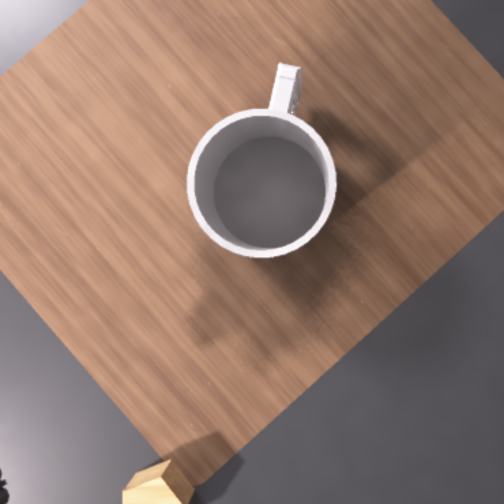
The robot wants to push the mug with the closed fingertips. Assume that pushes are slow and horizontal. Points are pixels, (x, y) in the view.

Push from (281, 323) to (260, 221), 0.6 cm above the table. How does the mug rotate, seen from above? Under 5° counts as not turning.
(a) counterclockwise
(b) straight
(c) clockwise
c
